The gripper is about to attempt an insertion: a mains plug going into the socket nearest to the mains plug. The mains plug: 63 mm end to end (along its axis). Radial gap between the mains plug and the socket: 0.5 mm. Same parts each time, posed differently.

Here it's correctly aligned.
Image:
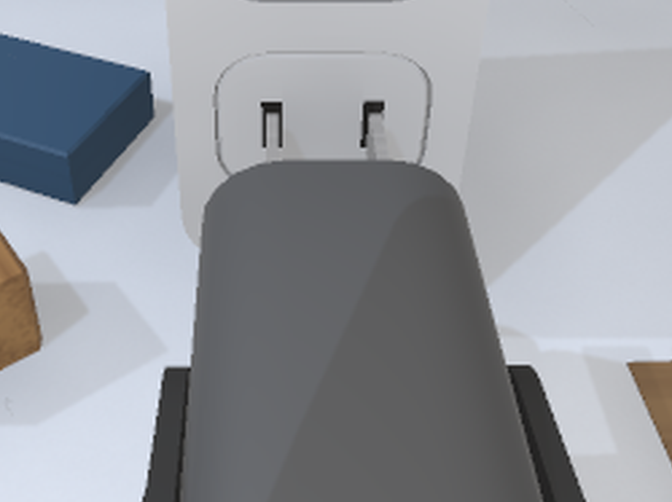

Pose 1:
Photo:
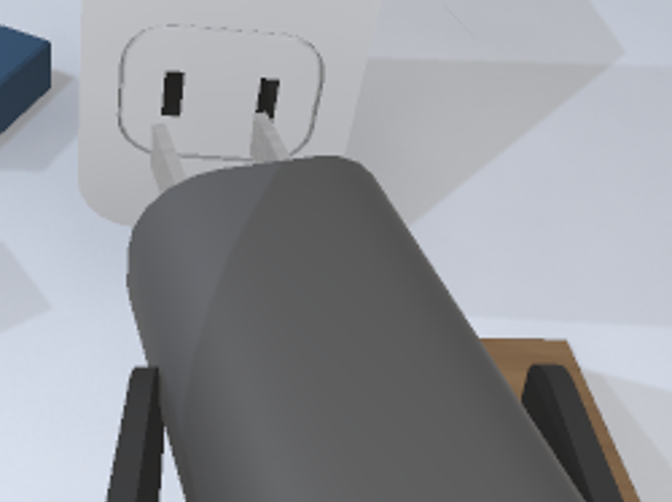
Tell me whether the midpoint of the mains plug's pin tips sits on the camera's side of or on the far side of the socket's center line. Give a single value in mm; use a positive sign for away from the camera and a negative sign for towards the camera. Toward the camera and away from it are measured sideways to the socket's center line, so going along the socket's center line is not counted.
-2.3
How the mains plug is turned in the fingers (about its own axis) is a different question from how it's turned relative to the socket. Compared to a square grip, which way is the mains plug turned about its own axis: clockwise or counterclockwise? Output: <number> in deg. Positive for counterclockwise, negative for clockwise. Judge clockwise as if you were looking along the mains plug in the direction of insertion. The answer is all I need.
-7
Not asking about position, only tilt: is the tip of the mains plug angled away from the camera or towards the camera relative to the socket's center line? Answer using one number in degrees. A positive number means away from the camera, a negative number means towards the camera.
-1
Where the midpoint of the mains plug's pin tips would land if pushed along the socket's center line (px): (207, 83)
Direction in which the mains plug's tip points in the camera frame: [-0.33, -0.56, 0.76]

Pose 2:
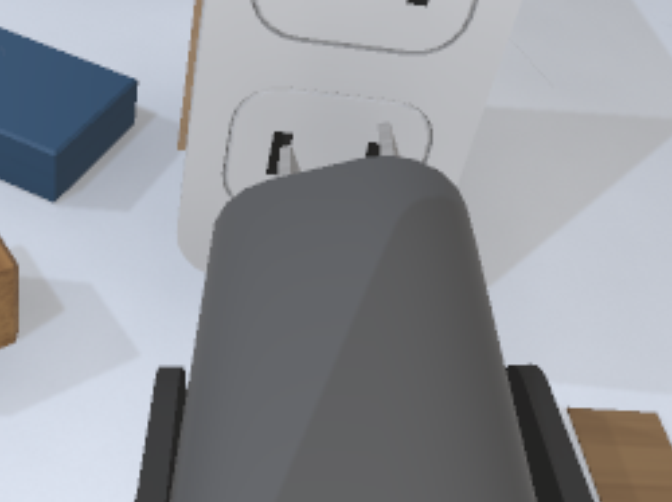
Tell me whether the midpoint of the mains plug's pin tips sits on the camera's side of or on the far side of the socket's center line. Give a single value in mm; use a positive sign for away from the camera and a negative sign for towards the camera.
-4.6
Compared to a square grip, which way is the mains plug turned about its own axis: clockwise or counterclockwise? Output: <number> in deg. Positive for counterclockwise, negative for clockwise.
+18
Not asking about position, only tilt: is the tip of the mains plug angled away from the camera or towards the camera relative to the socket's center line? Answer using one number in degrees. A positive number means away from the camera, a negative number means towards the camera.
+5
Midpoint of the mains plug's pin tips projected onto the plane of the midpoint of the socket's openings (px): (338, 130)
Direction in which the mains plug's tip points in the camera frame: [0.05, -0.49, 0.87]

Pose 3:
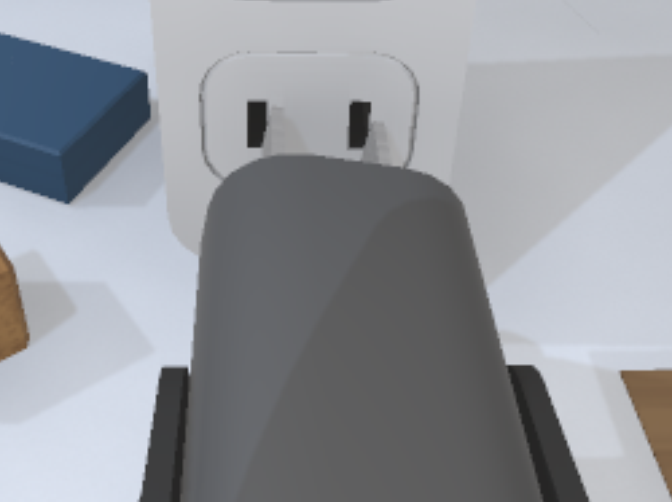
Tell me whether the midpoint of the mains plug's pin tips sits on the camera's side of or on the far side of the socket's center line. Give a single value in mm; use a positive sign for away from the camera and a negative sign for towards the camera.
+0.7
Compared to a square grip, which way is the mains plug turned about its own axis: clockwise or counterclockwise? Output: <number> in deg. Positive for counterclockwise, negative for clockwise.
-11
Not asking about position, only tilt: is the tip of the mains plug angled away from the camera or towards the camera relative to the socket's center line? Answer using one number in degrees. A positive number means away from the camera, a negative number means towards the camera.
0
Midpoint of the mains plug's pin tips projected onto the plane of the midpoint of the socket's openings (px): (322, 128)
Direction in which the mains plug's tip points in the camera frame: [-0.01, -0.57, 0.82]

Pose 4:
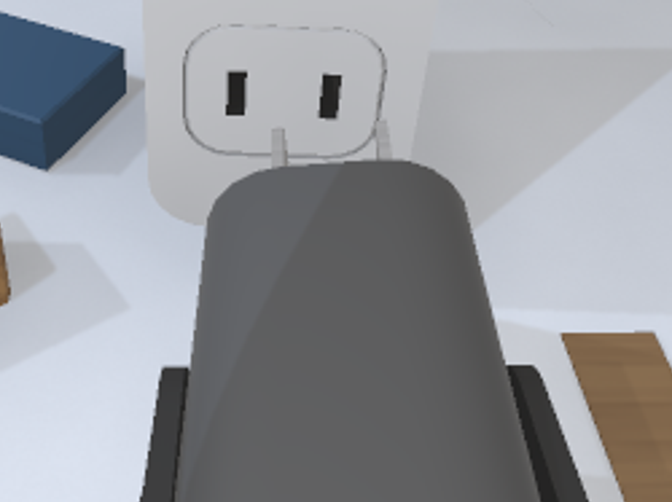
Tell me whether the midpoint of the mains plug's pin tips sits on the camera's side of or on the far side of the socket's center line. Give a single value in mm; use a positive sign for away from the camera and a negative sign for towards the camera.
+0.5
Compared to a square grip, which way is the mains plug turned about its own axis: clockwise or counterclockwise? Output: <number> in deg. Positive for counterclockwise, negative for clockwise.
+6
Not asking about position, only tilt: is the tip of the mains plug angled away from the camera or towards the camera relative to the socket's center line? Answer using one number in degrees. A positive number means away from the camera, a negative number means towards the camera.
+3
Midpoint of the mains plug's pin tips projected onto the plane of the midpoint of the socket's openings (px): (326, 95)
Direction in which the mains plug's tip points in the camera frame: [0.02, -0.53, 0.85]

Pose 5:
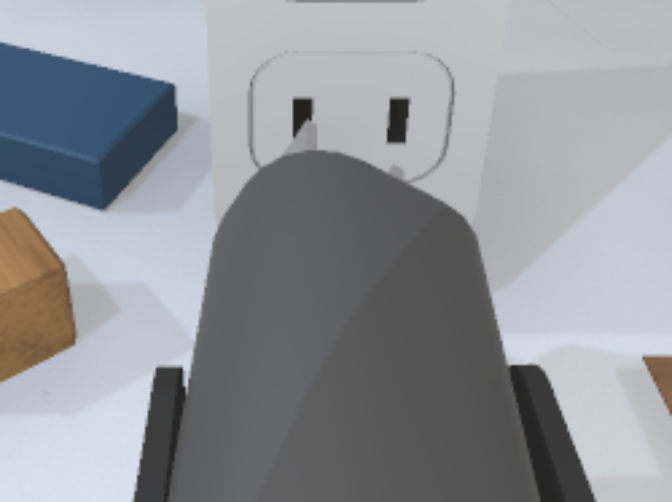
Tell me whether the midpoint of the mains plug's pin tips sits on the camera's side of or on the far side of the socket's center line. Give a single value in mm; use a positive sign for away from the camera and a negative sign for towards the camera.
+1.2
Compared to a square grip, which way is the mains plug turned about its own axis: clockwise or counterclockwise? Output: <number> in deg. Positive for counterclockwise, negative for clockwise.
-29
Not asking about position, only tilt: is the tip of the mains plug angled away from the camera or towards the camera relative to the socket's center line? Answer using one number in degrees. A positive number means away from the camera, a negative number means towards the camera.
+5
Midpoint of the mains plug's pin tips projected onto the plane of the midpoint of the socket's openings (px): (338, 130)
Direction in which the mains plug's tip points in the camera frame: [0.05, -0.47, 0.88]
